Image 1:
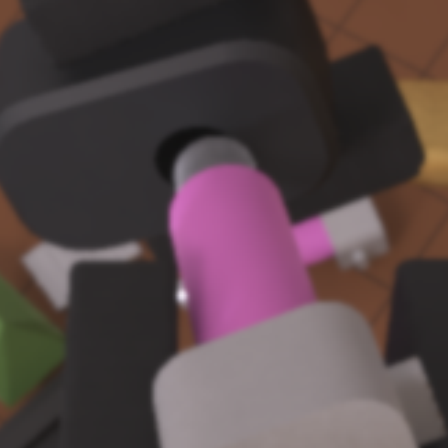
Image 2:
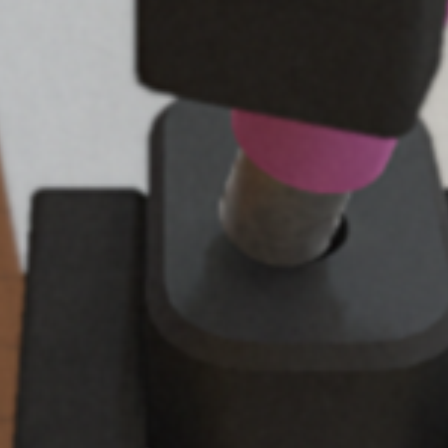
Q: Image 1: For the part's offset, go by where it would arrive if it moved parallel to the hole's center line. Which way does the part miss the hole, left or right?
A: right
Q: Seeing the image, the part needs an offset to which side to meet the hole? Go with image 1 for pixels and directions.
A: The left
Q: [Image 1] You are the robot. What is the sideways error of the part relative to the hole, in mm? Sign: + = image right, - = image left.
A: +1.6 mm
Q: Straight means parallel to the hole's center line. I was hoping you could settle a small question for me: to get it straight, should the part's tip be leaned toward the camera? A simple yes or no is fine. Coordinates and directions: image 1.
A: Yes
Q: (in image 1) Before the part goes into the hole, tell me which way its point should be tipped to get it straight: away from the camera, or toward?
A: Toward
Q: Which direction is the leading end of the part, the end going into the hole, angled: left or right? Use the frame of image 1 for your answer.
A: left
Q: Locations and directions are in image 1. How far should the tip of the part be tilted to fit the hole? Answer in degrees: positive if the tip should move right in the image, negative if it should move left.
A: +6°
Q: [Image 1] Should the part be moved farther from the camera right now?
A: No
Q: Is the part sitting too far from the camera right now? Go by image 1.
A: Yes
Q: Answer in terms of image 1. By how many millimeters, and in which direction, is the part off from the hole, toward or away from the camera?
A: 0.6 mm away from the camera
